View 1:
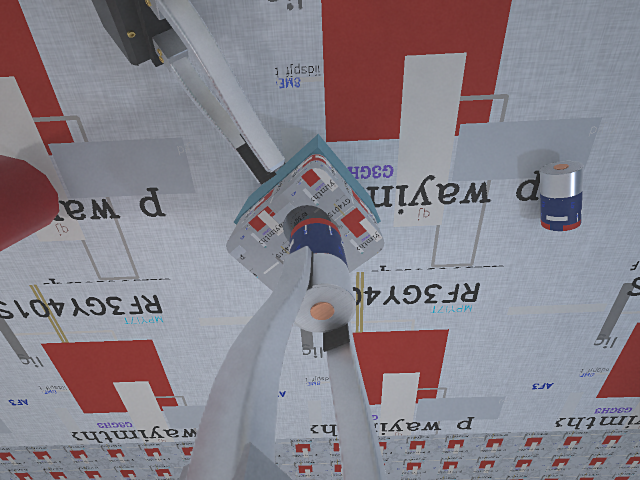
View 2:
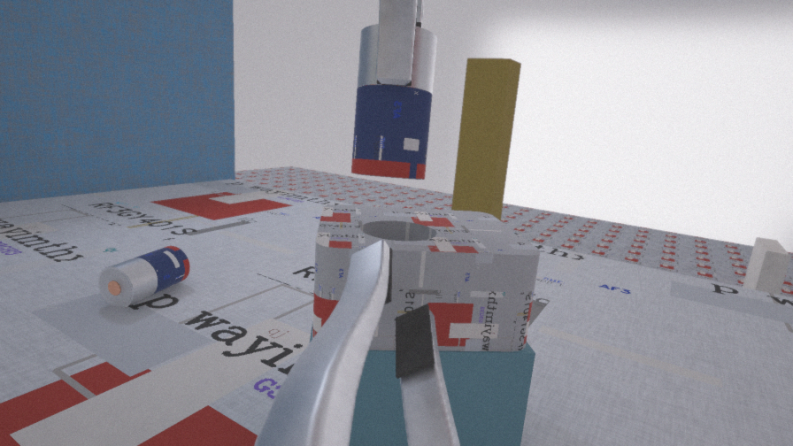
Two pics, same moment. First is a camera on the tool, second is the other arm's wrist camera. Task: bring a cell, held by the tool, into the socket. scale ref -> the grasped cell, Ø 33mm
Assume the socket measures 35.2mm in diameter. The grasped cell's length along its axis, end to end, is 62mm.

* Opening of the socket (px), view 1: (307, 228)
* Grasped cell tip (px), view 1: (315, 239)
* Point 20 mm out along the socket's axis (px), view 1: (306, 241)
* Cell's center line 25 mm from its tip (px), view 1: (317, 263)
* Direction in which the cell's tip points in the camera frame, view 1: [-0.07, -0.55, 0.83]
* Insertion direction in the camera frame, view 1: [0.00, -0.46, 0.89]
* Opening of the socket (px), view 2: (398, 230)
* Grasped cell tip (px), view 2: (387, 176)
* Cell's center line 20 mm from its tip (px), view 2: (391, 131)
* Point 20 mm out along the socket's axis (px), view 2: (401, 187)
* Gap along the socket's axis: 24 mm
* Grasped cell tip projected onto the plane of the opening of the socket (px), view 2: (384, 228)
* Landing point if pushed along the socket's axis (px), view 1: (315, 224)

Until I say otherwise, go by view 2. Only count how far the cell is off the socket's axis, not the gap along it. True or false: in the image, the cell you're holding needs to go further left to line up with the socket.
False

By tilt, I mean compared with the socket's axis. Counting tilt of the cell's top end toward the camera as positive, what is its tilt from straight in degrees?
-7°

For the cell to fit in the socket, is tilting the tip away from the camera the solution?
Yes

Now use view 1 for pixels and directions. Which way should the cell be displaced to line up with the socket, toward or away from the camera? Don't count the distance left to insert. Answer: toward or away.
away

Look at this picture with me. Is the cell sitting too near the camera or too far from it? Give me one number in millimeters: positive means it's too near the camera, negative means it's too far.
+3 mm
